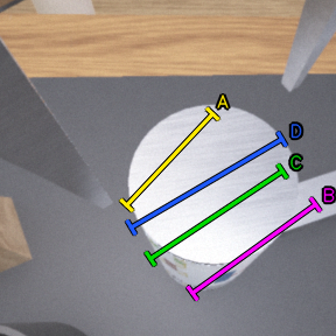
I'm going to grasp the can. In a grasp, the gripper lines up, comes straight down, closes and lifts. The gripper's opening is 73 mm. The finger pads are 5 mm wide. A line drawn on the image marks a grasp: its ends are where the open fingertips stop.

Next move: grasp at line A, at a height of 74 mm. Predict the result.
It slips out as the fingers close.
